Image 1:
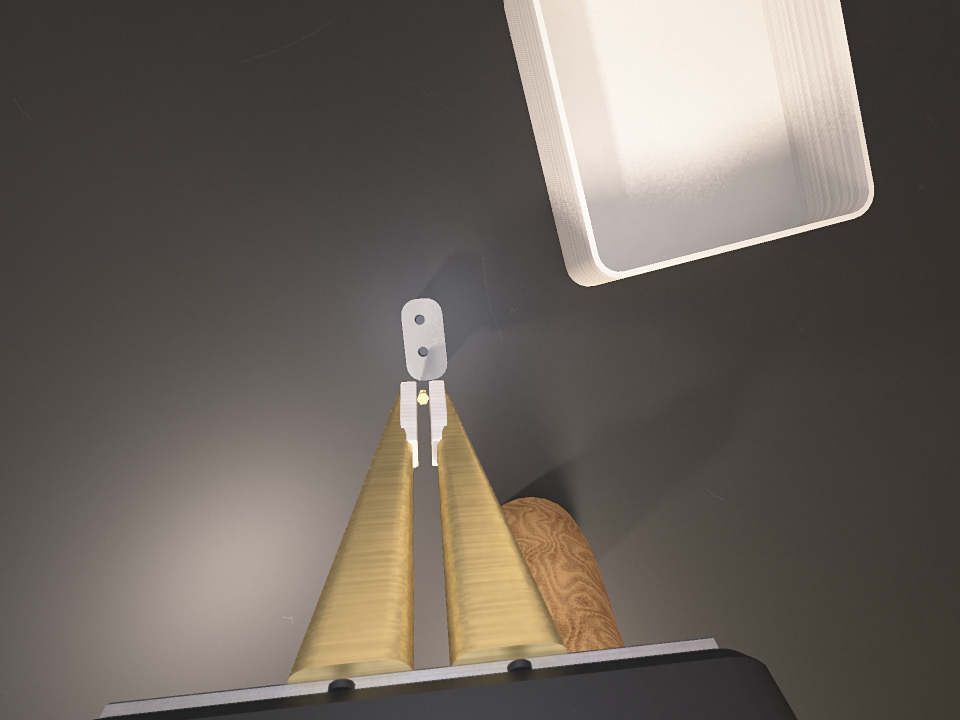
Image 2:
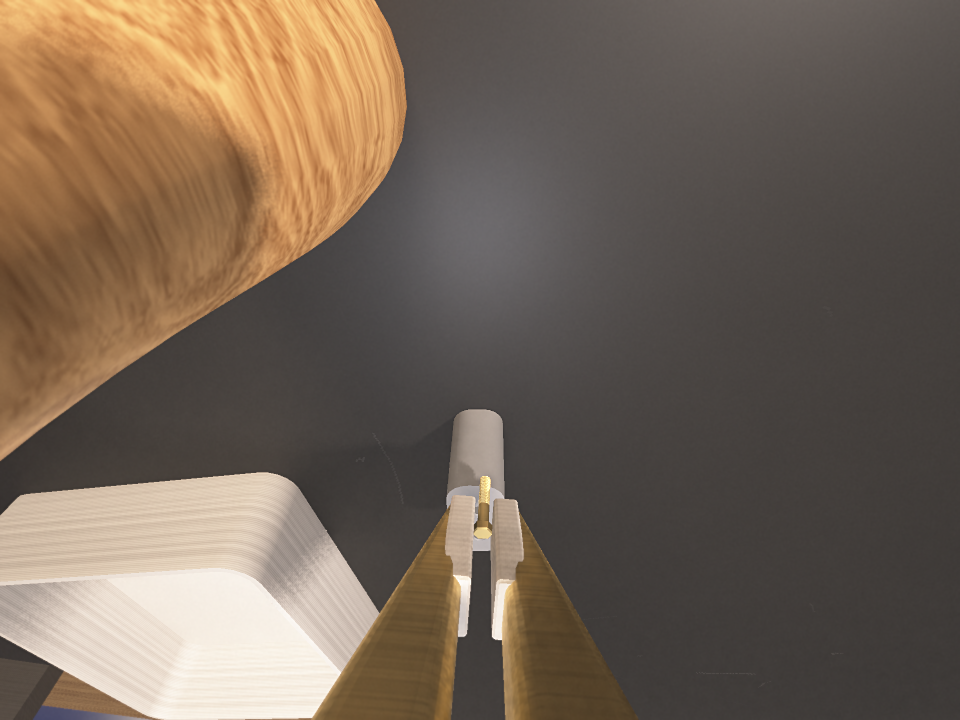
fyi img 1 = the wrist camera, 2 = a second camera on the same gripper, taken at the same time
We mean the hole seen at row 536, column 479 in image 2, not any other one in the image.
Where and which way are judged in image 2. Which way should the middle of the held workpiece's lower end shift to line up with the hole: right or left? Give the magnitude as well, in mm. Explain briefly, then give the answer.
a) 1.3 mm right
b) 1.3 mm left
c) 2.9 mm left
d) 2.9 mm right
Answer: Tip at (485, 479), hole at (479, 536)
Gap along the axis ≈ 1.5 mm
Pushed straight in, it lands at (485, 474)
Its miss has a component of 4.3 px right
Scale that way ≈ 3.31 px/mm
Offset = 4.3 / 3.31 = 1.3 mm
So: b
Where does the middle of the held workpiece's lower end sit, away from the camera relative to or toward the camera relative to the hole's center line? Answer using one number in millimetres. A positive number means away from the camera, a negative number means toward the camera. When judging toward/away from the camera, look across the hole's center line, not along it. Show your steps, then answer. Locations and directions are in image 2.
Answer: Tip at (485, 479), hole at (479, 536)
Gap along the axis ≈ 1.5 mm
Pushed straight in, it lands at (485, 474)
Its miss has a component of 61.6 px toward the camera
Scale that way ≈ 1.97 px/mm
Offset = 61.6 / 1.97 = 31.3 mm
So: -31.3
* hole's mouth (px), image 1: (419, 319)
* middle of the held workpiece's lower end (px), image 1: (422, 392)
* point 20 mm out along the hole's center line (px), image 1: (418, 318)
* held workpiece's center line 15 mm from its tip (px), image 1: (422, 398)
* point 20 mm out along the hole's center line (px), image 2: (478, 600)
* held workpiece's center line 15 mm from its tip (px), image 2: (482, 527)
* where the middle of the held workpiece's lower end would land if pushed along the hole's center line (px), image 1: (422, 392)
